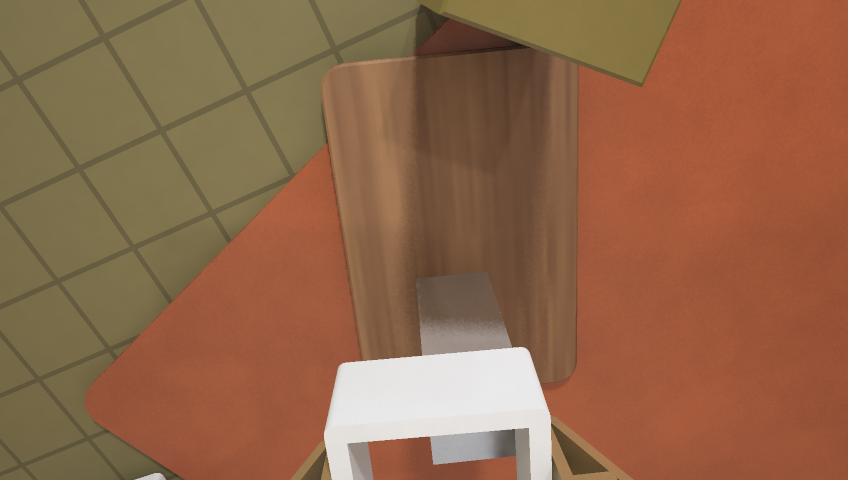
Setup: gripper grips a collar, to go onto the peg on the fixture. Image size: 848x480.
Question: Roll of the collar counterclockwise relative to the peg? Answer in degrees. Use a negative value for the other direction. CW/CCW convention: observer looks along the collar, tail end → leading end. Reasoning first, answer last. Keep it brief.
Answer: Across its leading end, its midline runs from (349, 441) to (532, 425)
Matched to the peg, that would run from (349, 440) to (532, 425)
So it's rolled about 0°
So: 0
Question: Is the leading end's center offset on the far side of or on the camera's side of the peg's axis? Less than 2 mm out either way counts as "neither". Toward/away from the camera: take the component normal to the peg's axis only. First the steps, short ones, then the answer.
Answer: Leading end at (440, 433), peg at (476, 422)
Gap along the axis ≈ 1.5 mm
Pushed straight on, it lands at (440, 428)
Its miss has a component of 0.6 px away from the camera
Scale that way ≈ 3.53 px/mm
Offset = 0.6 / 3.53 = 0.2 mm
So: neither
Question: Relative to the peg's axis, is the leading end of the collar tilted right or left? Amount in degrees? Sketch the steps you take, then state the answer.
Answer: Leading end at (440, 433)
10 mm back along its center line: (442, 464)
If it were straight, that would be at (444, 465)
The difference has a component of 1.4 px left
At about 4.77 px/mm, that's 1.4 / 4.77 = 0.3 mm
Its tail end leans asin(0.3 / 10) = 2° that way, so its leading end points right
So: right, 2°
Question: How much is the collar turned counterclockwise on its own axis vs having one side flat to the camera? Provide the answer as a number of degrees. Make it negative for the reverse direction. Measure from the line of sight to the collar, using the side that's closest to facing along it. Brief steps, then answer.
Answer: Across its leading end, its midline runs from (349, 441) to (532, 425)
Square to the camera, that would run from (349, 438) to (532, 427)
So it's rolled about 2° counterclockwise
So: +2
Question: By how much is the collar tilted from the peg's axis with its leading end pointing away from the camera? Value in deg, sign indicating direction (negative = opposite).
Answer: +2
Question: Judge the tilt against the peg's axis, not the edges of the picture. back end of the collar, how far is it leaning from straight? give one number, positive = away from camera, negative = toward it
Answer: -2°
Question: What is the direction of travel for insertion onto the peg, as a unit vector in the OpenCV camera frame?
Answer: [-0.05, -0.39, 0.92]
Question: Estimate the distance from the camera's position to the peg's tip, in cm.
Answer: 14.4 cm
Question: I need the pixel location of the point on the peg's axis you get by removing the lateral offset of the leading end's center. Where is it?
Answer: (477, 427)
